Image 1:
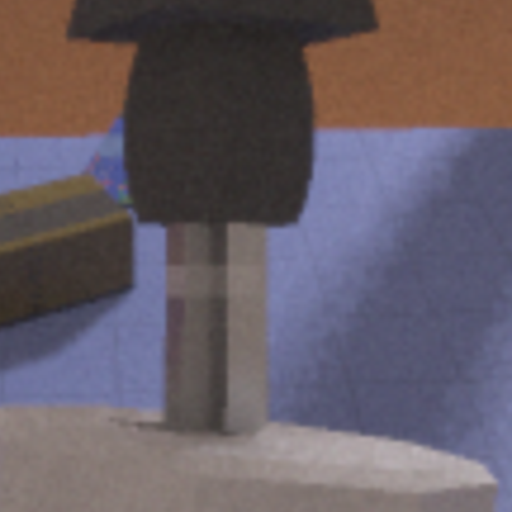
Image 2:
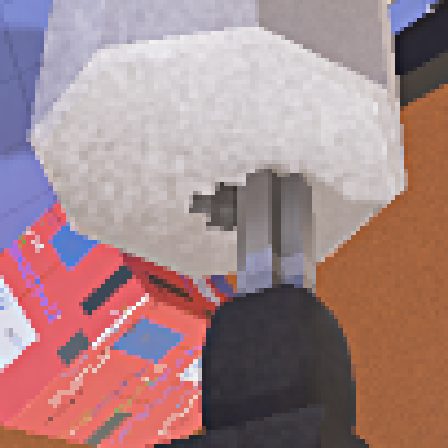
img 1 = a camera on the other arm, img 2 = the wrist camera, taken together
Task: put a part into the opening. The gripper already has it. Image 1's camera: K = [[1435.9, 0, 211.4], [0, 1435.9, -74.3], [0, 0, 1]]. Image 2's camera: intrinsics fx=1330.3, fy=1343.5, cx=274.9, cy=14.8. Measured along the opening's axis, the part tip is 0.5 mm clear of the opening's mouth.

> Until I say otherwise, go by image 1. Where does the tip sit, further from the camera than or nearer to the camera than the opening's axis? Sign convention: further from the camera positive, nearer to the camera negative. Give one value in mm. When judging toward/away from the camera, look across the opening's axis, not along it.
-4.9
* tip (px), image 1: (216, 430)
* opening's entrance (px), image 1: (160, 426)
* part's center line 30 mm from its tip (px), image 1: (218, 31)
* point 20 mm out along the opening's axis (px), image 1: (188, 167)
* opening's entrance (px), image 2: (226, 207)
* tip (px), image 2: (274, 187)
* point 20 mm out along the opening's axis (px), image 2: (221, 371)
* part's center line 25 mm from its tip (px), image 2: (278, 414)
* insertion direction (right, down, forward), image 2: [0.00, -0.68, 0.73]
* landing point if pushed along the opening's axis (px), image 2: (274, 183)
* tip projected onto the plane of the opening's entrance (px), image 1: (215, 437)
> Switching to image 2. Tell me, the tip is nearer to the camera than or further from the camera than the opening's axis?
nearer
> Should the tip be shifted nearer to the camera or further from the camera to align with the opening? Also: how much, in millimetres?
further, 4.1 mm
